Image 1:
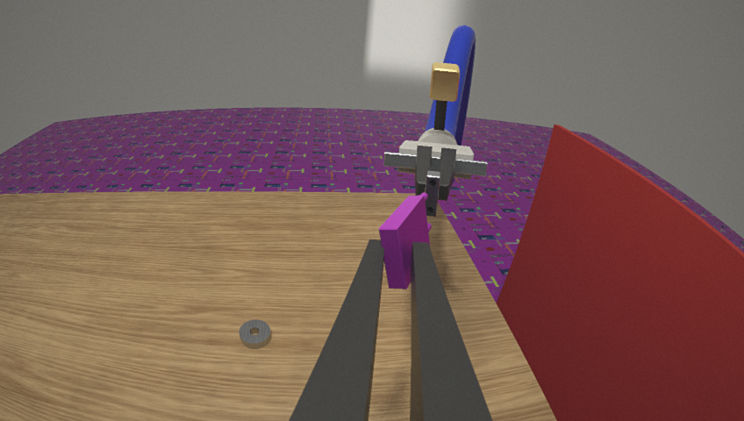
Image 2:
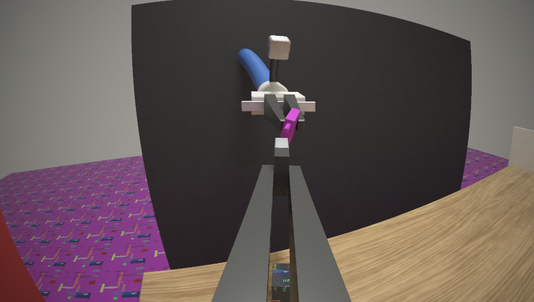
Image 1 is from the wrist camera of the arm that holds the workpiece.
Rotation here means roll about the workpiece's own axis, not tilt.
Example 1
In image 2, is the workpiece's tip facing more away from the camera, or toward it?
Toward
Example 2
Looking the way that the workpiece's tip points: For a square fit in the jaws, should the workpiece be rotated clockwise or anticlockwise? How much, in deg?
12° clockwise
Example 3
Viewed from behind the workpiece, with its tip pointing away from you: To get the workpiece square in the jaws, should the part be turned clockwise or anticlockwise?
Clockwise
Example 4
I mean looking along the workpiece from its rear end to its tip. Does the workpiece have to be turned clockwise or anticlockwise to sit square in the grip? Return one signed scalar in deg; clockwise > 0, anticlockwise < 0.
12
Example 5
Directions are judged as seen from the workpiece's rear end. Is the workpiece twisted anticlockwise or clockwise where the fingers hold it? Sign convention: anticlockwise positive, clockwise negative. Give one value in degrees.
12
